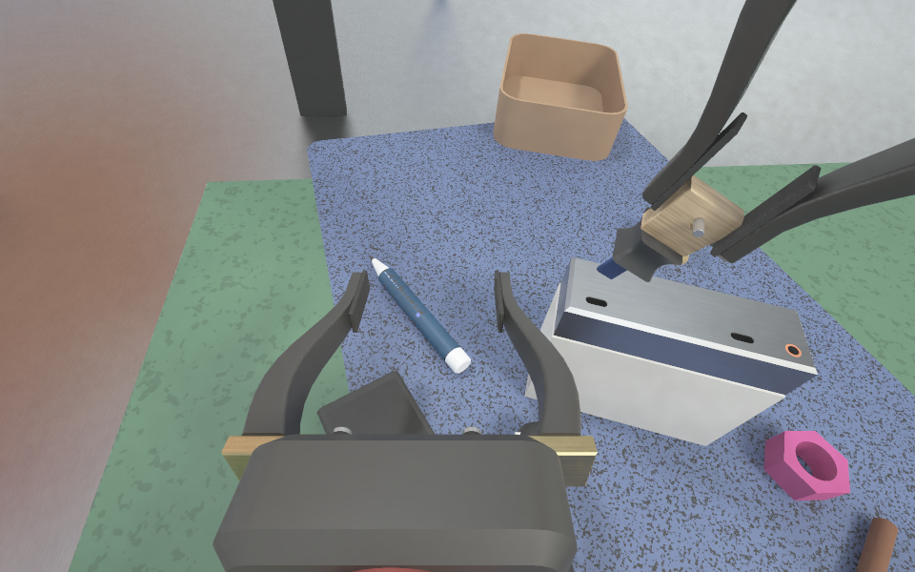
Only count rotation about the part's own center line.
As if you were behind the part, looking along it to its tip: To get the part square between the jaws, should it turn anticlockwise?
no

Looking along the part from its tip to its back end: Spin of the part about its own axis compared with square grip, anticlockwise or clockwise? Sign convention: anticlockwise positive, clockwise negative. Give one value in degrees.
-17.9

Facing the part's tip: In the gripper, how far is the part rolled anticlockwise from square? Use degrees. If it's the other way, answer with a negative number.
-17.9

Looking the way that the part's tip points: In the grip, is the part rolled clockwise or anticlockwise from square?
anticlockwise
